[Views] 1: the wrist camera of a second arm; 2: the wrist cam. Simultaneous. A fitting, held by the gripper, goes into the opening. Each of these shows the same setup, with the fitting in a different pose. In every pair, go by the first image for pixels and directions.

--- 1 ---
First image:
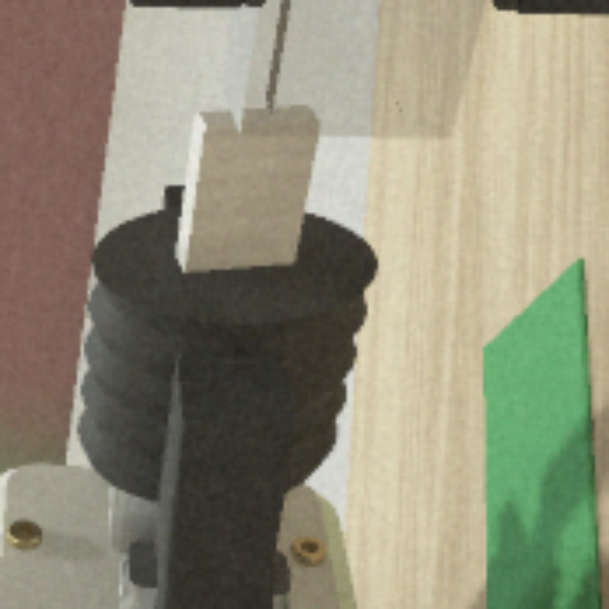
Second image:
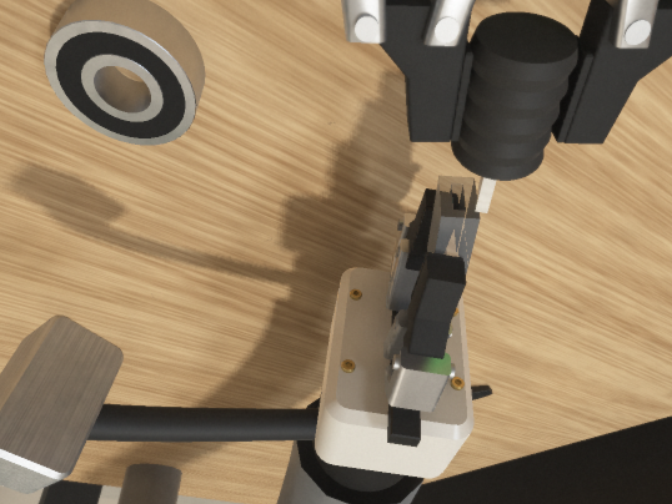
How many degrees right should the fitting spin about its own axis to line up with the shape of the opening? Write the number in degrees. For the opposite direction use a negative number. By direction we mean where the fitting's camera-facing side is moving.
-9
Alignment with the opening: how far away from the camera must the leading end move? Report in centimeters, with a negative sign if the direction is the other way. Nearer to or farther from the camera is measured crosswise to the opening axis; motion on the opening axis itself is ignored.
-0.39
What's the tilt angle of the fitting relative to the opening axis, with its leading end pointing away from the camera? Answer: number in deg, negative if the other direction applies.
-1
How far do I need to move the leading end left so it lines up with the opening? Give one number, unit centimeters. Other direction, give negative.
-0.68
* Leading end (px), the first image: (258, 115)

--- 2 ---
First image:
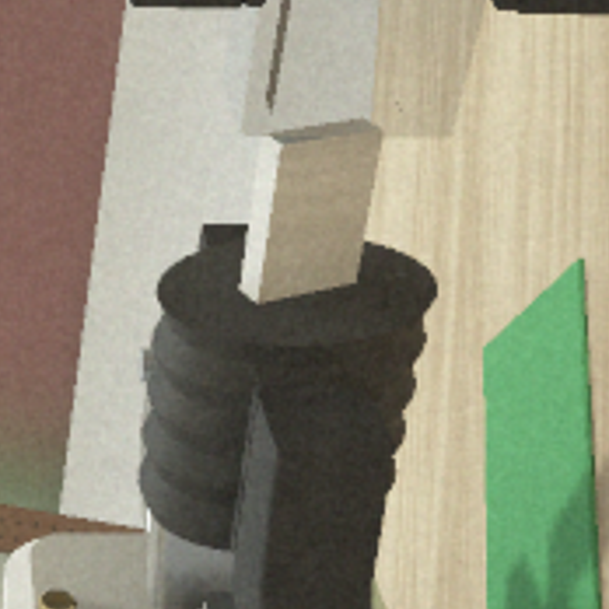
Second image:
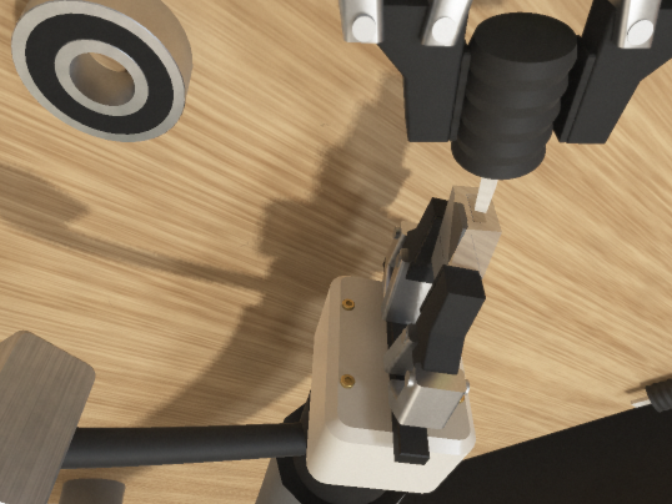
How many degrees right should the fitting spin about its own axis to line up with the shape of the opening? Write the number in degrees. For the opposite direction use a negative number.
-23
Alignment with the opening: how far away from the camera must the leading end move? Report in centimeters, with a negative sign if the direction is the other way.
-0.14
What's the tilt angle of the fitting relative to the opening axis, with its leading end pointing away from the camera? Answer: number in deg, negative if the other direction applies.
5
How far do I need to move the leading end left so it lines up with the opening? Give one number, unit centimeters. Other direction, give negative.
-0.05
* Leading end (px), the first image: (323, 131)

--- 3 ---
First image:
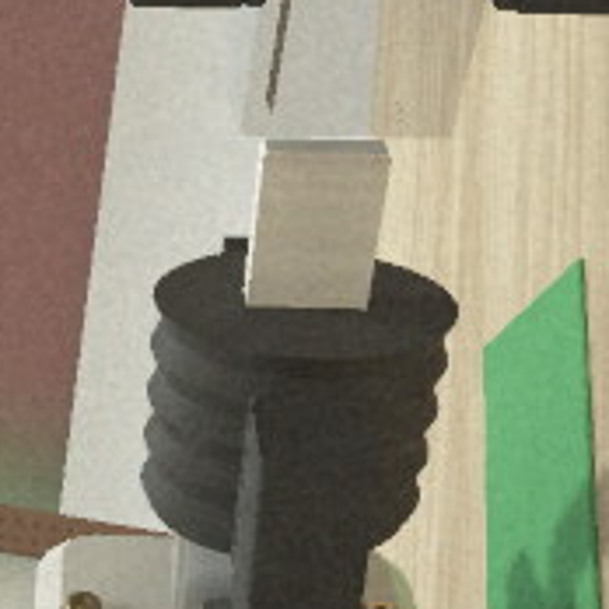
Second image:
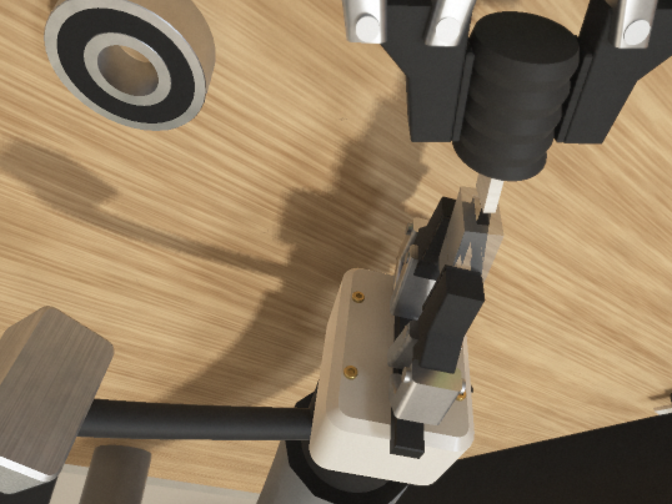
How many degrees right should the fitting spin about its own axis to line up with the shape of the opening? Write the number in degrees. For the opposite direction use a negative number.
5
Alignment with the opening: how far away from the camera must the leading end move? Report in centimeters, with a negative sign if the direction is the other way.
0.00
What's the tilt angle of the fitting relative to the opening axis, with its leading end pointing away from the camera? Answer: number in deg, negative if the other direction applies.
4
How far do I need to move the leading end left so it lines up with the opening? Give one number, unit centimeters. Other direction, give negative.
-0.01
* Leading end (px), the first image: (325, 145)

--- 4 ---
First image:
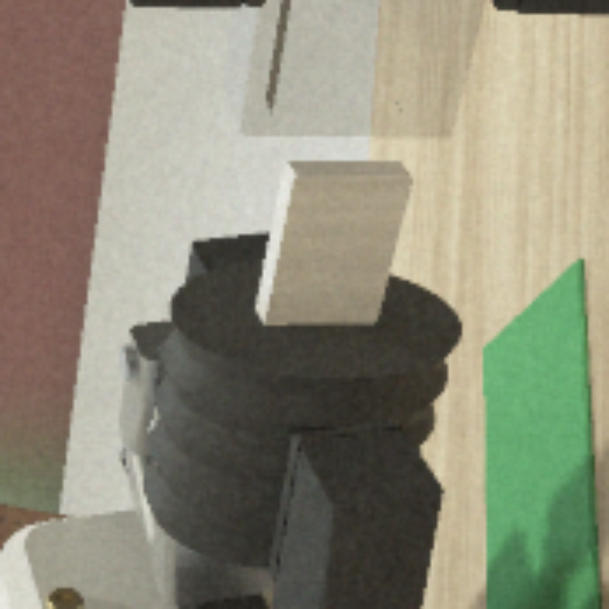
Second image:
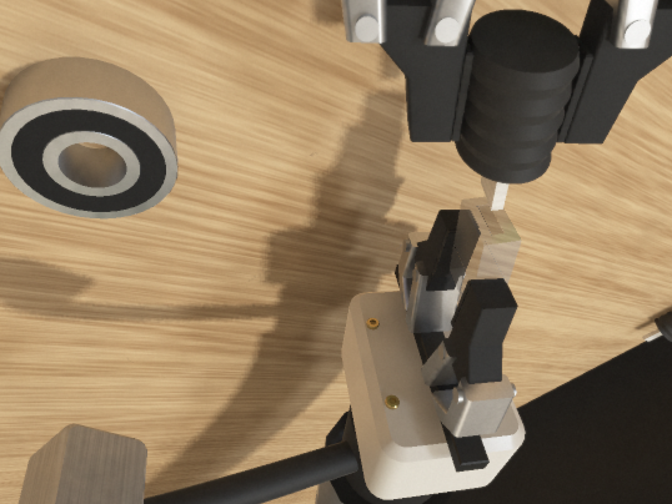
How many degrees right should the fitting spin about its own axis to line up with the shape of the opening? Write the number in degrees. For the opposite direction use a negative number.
-6
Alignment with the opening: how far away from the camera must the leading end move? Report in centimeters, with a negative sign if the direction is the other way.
-0.08
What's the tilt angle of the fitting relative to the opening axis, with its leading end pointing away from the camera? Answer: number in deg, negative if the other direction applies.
3
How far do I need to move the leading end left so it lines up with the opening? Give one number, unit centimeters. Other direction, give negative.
0.25
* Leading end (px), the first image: (349, 168)

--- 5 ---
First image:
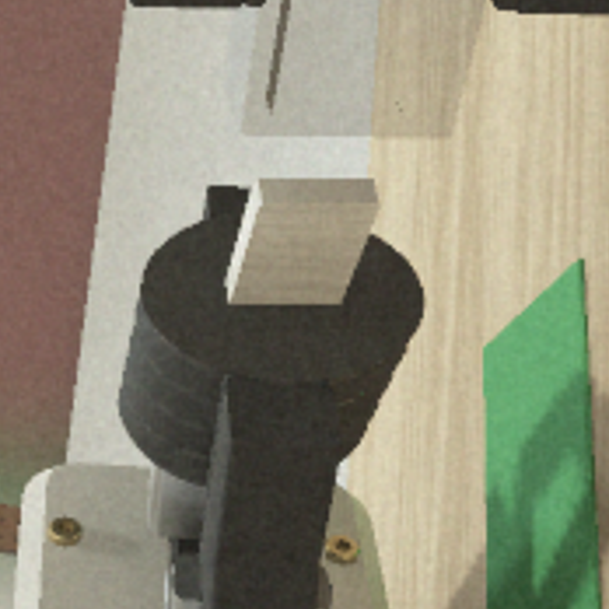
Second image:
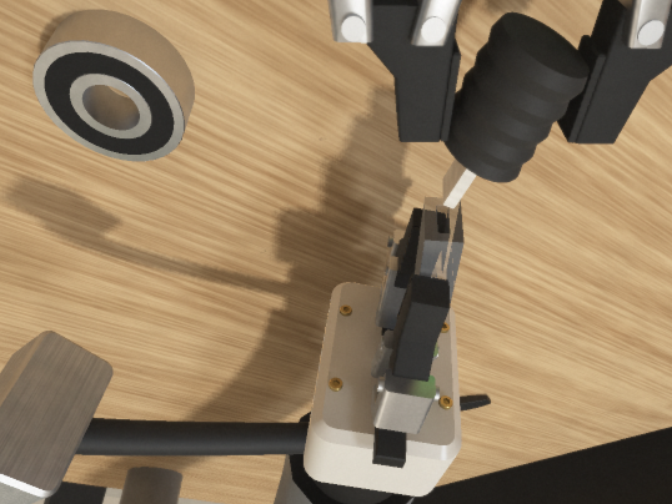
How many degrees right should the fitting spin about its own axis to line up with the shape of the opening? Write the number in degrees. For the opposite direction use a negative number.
-1
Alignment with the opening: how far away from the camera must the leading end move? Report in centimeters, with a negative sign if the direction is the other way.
0.00
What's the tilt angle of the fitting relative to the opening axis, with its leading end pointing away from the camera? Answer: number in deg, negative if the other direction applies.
-20
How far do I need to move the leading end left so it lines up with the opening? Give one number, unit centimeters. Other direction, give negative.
0.00
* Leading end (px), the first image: (318, 190)

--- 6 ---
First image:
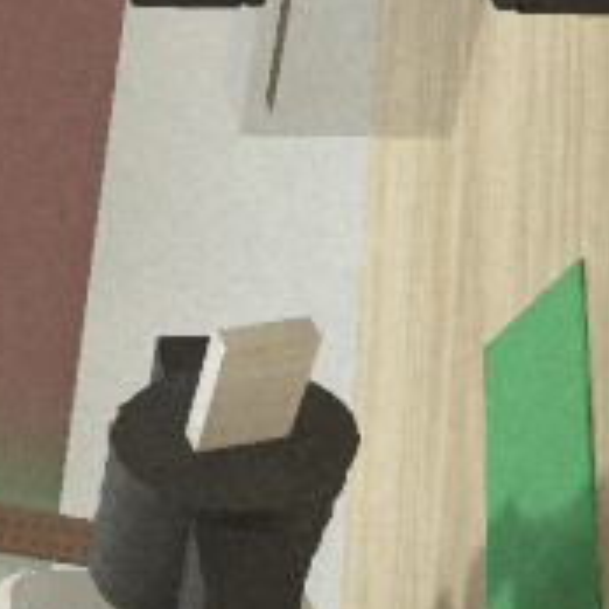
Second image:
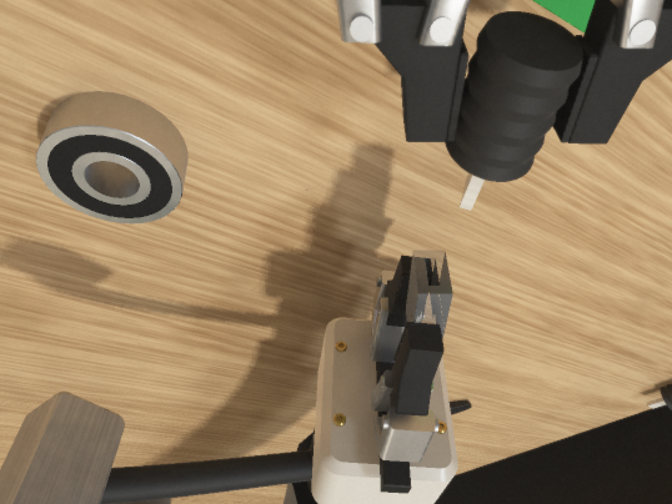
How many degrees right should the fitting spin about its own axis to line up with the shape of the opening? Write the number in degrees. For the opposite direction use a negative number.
-16
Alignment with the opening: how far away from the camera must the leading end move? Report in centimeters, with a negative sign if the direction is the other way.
-0.55
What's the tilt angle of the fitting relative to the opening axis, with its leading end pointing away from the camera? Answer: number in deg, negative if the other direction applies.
-7
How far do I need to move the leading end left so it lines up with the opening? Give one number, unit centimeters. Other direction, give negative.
-0.22
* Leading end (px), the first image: (268, 332)
